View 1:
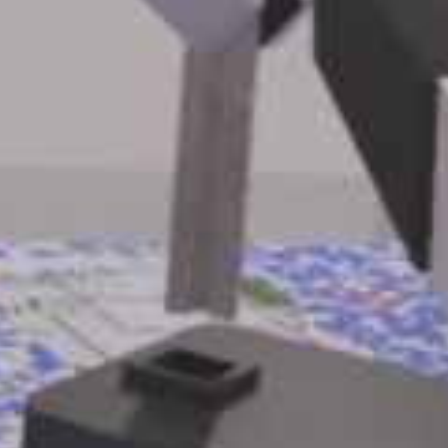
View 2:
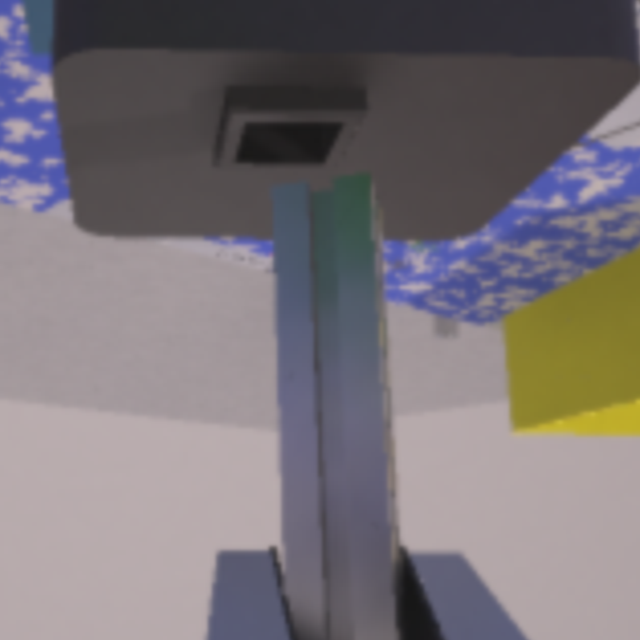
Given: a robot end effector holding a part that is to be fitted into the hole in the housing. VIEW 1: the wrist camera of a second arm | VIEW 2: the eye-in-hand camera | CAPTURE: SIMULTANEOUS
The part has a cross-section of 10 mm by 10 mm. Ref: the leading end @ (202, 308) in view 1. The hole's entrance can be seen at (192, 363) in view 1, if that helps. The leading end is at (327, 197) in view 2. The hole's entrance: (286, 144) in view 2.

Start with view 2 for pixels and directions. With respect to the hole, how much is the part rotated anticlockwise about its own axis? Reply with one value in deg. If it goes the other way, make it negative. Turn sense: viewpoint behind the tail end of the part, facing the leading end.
21
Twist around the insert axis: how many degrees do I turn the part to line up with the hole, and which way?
21°, clockwise
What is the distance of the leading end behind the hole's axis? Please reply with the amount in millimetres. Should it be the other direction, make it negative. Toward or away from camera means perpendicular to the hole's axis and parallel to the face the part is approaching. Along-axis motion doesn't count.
0
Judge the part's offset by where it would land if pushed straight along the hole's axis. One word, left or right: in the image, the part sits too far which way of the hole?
right
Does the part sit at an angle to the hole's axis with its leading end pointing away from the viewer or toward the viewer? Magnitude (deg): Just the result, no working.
Away, 1 degree
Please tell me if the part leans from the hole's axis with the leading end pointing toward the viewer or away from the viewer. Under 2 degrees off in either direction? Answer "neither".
neither
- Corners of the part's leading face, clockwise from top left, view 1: (171, 296), (240, 305), (235, 321), (163, 312)
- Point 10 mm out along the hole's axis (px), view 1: (199, 291)
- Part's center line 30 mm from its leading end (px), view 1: (218, 97)
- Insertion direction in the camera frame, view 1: [-0.10, 1.00, -0.01]
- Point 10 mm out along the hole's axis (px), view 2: (288, 230)
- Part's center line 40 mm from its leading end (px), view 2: (345, 583)
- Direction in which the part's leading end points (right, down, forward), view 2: [0.01, -0.97, 0.24]
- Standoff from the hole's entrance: 7 mm
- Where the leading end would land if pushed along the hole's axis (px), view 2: (325, 140)
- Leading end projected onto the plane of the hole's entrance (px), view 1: (198, 355)
